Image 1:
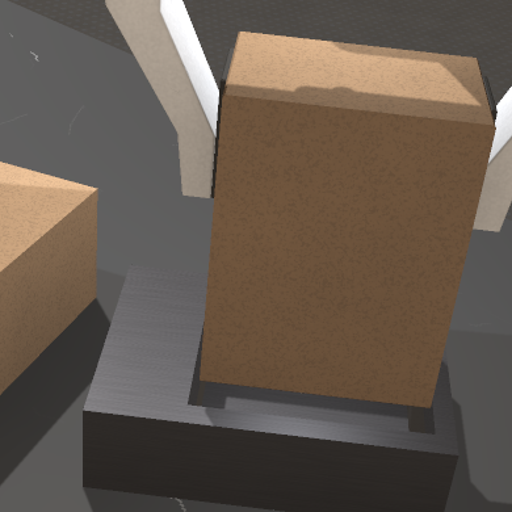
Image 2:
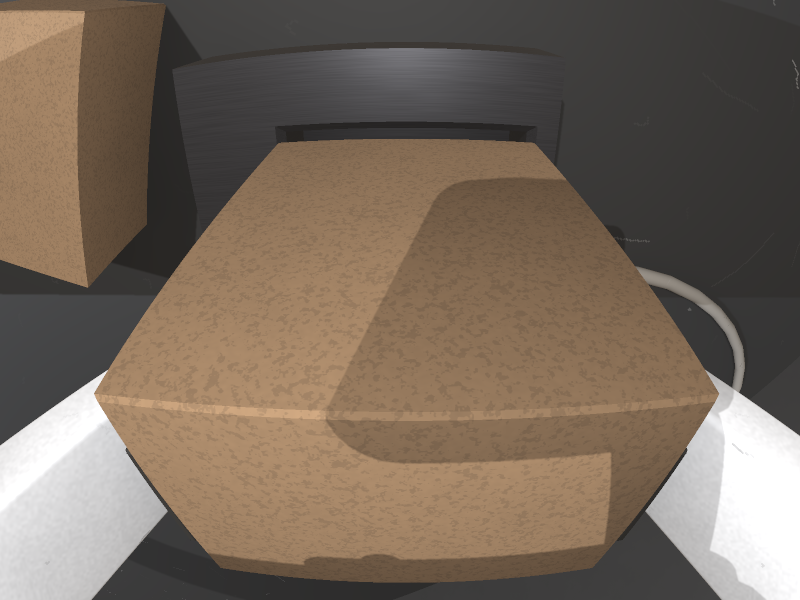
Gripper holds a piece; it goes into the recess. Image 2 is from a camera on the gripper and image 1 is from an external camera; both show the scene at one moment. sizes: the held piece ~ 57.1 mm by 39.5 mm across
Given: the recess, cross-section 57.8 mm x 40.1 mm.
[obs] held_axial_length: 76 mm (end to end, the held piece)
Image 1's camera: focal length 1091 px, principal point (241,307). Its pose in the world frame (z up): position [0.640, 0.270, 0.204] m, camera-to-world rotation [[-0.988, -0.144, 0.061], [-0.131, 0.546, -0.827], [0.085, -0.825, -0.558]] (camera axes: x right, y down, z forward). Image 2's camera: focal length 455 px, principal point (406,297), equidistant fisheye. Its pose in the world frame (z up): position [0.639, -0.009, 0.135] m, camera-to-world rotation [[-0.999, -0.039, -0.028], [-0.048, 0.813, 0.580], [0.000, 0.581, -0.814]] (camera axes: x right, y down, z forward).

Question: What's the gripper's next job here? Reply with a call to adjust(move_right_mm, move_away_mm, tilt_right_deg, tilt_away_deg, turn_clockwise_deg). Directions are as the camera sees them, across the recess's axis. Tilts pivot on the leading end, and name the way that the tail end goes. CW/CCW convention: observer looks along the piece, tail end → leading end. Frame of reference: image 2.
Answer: adjust(-0.1, -0.1, 0, 0, 0)
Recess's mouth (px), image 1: (313,366)
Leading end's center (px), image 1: (316,348)
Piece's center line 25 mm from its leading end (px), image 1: (329,267)
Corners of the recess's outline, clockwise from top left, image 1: (213,311), (418,335), (427,428), (196,400)
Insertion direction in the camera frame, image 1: [-0.09, 0.83, 0.56]
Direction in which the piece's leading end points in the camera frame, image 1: [-0.09, 0.83, 0.56]
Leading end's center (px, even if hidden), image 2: (406,218)
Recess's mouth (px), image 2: (406,208)
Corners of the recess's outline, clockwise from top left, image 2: (283,133), (528,133), (511,276), (301,276)
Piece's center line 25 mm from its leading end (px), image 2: (406,275)
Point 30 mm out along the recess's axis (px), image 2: (406,272)
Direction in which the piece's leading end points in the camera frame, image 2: [0.00, -0.58, 0.81]
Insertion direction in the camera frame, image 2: [0.00, -0.58, 0.81]
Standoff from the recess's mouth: 5.9 mm
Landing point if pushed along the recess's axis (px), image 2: (406,208)
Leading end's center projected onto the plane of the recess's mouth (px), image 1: (313,366)
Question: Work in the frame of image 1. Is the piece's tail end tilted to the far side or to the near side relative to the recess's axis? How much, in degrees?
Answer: 0 deg
